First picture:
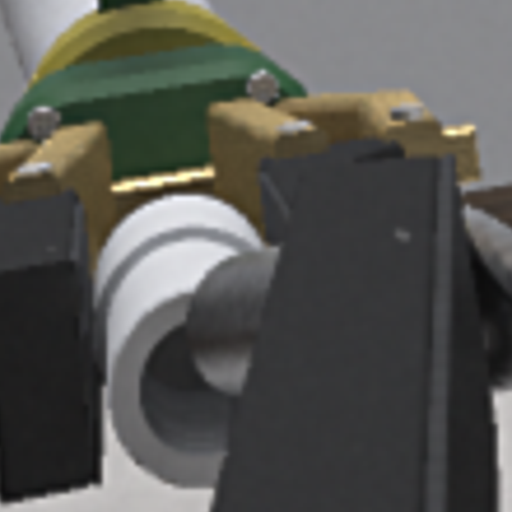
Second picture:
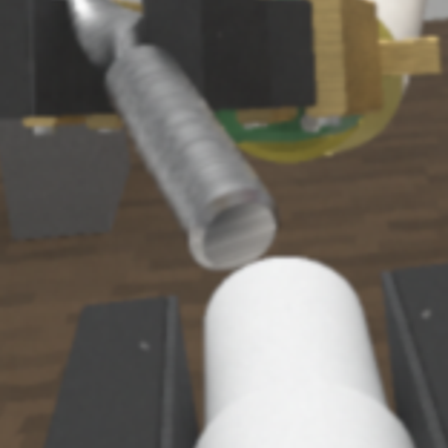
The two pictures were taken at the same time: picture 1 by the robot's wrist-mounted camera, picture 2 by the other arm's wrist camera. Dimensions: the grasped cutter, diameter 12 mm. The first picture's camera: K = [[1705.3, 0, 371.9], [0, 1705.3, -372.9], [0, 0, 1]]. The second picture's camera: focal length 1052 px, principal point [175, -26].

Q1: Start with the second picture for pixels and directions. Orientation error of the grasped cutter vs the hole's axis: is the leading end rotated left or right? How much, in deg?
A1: Right, 19°
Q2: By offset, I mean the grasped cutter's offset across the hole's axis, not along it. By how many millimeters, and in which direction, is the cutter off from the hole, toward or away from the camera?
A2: 6.9 mm toward the camera
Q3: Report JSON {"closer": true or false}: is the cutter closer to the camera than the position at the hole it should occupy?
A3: {"closer": true}
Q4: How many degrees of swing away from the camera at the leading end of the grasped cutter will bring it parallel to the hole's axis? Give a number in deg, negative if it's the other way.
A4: -11
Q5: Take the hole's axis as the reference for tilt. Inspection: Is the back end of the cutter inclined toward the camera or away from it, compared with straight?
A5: The back end is inclined 11° toward the camera.
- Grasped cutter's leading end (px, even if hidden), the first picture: [244, 324]
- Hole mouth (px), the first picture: [204, 386]
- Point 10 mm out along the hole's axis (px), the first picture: [211, 416]
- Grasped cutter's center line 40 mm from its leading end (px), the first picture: [451, 302]
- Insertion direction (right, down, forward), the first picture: [-0.15, 0.17, 0.97]
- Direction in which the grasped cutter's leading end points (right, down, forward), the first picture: [-0.43, 0.38, 0.82]
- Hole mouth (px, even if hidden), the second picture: [284, 326]
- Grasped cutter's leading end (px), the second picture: [239, 235]
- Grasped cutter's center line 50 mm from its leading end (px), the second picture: [124, 52]
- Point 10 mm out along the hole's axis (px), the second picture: [277, 279]
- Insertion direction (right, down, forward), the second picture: [-0.02, 0.27, -0.96]
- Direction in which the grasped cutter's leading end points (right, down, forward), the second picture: [0.32, 0.38, -0.87]
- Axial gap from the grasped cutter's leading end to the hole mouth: 9.3 mm
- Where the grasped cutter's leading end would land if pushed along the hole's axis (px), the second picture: [242, 277]
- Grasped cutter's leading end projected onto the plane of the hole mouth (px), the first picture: [237, 302]
